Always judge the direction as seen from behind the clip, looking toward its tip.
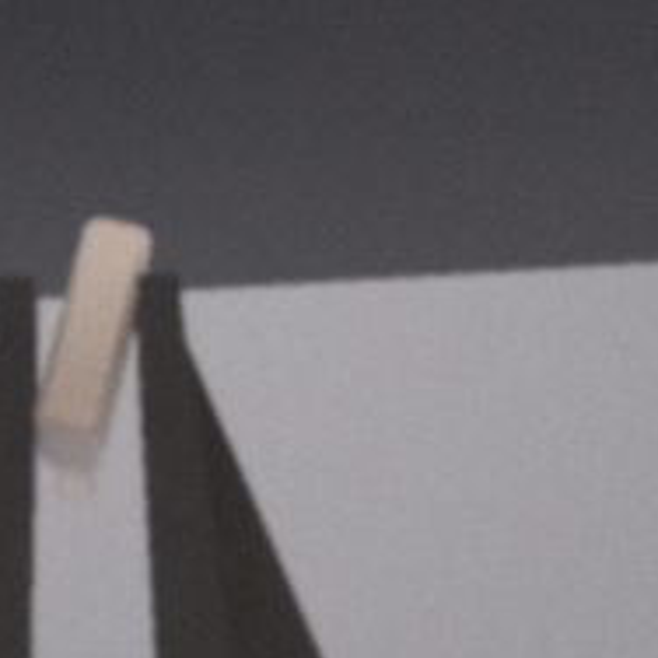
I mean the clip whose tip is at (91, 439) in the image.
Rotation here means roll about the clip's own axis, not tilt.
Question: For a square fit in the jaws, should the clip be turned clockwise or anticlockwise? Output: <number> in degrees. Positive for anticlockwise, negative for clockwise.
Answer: 15
